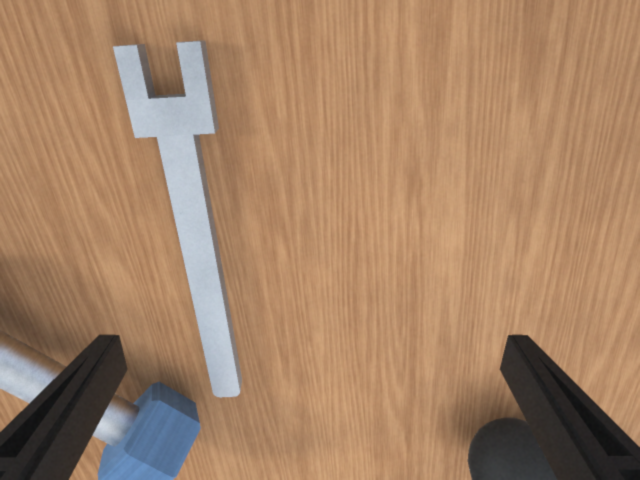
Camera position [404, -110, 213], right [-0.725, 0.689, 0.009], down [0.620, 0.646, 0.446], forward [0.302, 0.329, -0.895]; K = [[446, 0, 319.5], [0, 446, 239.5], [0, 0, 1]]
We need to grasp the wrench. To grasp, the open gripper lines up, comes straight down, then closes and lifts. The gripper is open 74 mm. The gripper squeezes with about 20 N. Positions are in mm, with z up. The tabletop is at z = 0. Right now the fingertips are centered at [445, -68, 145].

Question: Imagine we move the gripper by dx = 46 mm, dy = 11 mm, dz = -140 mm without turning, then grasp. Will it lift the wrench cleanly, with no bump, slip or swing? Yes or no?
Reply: No

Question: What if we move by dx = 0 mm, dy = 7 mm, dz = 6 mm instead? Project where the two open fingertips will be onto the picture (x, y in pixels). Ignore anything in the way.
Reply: [144, 396] and [536, 395]

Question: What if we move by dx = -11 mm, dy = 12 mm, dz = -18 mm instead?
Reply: [225, 305] and [544, 305]
